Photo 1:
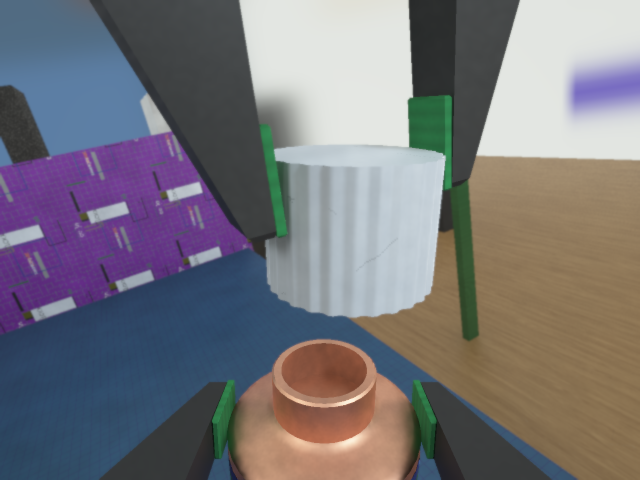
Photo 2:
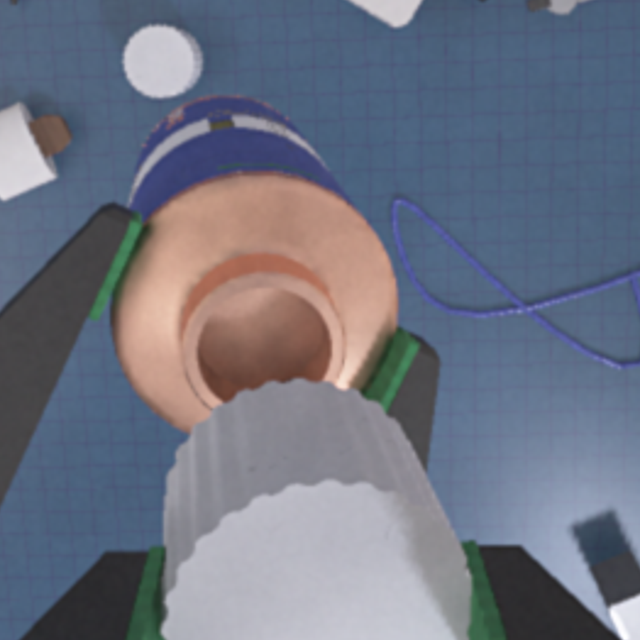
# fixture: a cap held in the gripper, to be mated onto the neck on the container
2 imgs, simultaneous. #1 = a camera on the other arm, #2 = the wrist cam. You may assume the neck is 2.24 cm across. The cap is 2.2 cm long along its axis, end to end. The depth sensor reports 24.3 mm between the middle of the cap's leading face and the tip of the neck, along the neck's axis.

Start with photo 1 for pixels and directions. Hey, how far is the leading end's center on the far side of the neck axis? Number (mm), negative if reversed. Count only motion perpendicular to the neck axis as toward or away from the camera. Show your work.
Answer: Photo 1: leading end at [348, 276], neck at [324, 367]
Photo 2: leading end at [293, 496], neck at [265, 352]
Let g be the gap along the axis, d the offset away from photo 1's camera, and s the offset to the right in photo 1
s ≈ 4.5 mm
In photo 1 it looks 15.6 mm out along the axis: 0.8 g + 0.6 d - 0.02 s = 15.6
In photo 2 it looks 16.5 mm out along the axis: 0.39 g - 0.7 d + 0.6 s = 16.5
Solving: g = 24.3 mm, d = -6.2 mm
Answer: -6.2
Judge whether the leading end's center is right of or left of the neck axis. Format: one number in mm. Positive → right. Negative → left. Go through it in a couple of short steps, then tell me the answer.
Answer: Leading end at [348, 276], neck at [324, 367]
Gap along the axis ≈ 24.3 mm
Pushed straight on, it lands at [345, 387]
Its miss has a component of 21.9 px right
Scale that way ≈ 4.83 px/mm
Offset = 21.9 / 4.83 = 4.5 mm
Answer: 4.5
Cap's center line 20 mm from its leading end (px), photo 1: [351, 163]
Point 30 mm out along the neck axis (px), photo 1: [324, 235]
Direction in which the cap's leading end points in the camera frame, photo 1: [0.00, 0.94, 0.33]
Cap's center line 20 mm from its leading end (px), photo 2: [319, 610]
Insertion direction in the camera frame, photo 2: [-0.13, -0.26, 0.96]
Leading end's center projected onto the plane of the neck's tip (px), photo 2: [273, 402]
